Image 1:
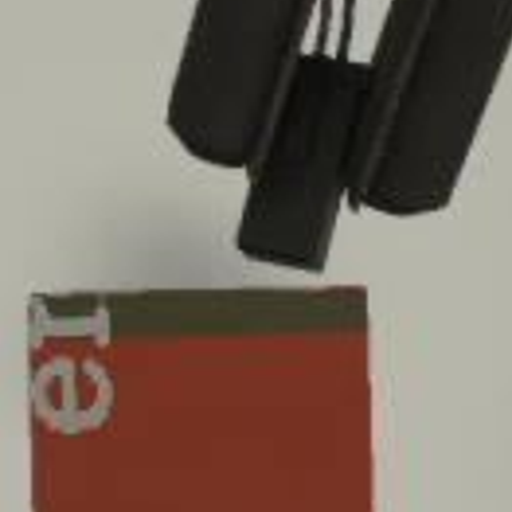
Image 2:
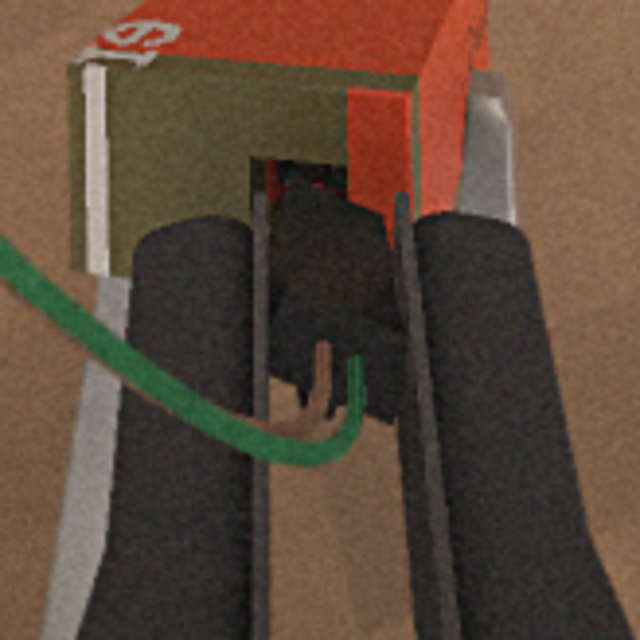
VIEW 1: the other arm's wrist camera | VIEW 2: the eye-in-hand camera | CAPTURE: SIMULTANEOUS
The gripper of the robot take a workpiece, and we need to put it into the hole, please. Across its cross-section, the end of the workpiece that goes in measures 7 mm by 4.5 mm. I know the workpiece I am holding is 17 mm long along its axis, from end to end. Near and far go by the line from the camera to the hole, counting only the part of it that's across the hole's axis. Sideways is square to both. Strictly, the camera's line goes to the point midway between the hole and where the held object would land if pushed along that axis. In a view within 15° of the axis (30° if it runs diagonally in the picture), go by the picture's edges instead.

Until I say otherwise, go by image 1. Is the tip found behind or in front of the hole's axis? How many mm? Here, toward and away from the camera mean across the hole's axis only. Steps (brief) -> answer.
Image 1: tip at [278, 261], hole at [247, 293]
Image 2: tip at [325, 224], hole at [298, 195]
Let g be the gap along the axis, d the offset away from image 1's camera, and s the offset to the right in image 1
s ≈ 2.7 mm
In image 1 it looks 2.7 mm out along the axis: 1.0 g - 0.06 d = 2.7
In image 2 it looks 0.6 mm out along the axis: 0.48 g - 0.82 d - 0.3 s = 0.6
Solving: g = 2.7 mm, d = -0.1 mm
=> in front, 0.1 mm
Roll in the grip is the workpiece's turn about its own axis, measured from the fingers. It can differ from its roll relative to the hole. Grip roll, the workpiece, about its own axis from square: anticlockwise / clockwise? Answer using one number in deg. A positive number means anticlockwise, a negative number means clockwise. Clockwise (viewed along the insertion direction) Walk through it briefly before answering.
Across its tip, its midline runs from [239, 253] to [318, 269]
Square in the fingers, that would run from [239, 250] to [317, 271]
So it's rolled about 23° clockwise
=> -23
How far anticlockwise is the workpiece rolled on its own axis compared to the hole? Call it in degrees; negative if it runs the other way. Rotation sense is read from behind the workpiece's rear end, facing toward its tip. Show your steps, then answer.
Across its tip, its midline runs from [239, 253] to [318, 269]
Matched to the hole, that would run from [239, 250] to [317, 271]
So it's rolled about 23° clockwise
=> -23
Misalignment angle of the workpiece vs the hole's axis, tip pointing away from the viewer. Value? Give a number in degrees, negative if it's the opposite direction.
-6
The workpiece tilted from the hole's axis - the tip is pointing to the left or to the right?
left
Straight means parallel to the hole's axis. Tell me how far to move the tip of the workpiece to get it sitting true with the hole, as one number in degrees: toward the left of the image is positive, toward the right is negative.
-16°
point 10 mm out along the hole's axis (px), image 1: [244, 176]
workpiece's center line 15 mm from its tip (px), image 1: [321, 93]
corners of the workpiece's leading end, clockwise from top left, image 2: [291, 175], [383, 212], [359, 273], [267, 235]
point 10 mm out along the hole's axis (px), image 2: [259, 263]
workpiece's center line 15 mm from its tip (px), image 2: [337, 335]
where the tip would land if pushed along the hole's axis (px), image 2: [334, 206]
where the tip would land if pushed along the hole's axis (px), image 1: [279, 292]
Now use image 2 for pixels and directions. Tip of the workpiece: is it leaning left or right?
Left.
